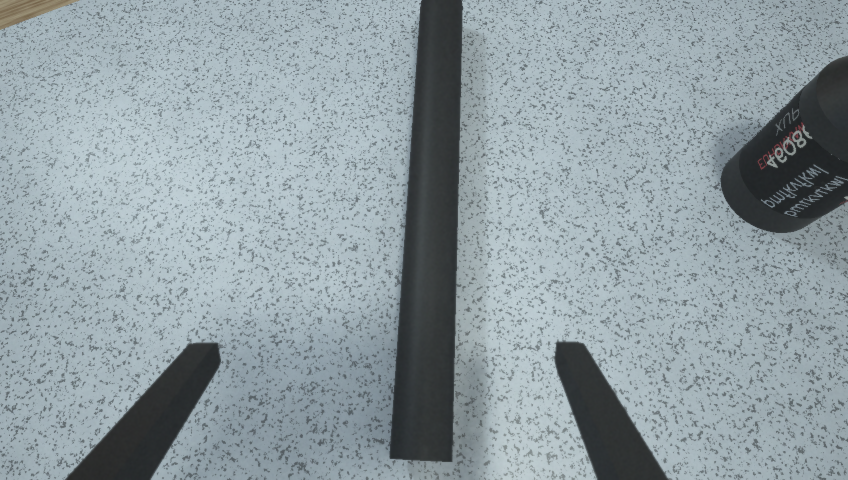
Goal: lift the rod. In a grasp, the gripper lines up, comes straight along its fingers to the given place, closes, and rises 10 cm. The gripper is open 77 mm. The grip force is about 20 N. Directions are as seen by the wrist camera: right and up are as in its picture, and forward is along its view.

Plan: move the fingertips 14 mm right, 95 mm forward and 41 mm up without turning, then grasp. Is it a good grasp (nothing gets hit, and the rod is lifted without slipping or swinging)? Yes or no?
Yes

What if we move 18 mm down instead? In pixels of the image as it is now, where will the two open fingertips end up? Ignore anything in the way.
[219, 431] and [555, 432]
